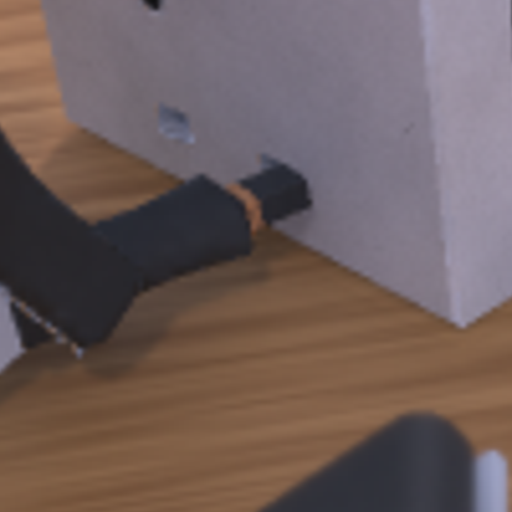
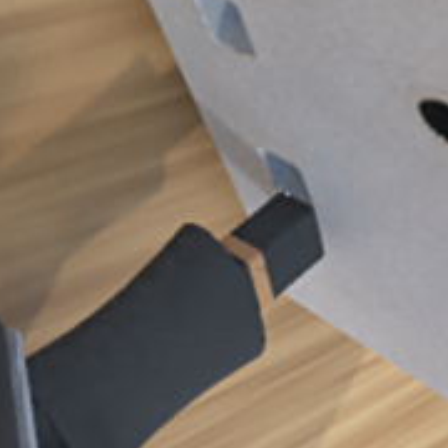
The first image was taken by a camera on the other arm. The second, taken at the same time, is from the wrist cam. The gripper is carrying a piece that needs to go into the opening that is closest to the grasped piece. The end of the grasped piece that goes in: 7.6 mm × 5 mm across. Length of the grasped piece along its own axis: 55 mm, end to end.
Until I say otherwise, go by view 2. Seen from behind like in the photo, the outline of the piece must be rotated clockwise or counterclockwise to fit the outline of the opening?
clockwise
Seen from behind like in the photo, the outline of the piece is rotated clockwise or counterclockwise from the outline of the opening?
counterclockwise
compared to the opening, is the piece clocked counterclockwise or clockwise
counterclockwise
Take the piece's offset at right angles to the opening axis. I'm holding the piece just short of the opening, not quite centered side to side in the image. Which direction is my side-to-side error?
Rightward.
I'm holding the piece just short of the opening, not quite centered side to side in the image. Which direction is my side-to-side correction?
Leftward.
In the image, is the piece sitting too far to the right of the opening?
Yes
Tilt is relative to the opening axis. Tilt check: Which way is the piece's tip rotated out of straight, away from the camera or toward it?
The tip is rotated 10° away from the camera.
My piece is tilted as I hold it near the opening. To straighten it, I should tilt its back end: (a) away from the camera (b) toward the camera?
a
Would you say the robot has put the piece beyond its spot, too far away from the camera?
Yes
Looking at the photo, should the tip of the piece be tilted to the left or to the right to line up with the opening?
To the left.
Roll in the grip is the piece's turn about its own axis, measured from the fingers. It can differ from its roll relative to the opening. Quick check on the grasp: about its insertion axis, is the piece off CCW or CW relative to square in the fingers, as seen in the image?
CW
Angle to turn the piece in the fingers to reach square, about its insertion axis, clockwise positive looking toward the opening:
-14°
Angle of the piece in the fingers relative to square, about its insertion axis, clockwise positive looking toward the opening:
+14°
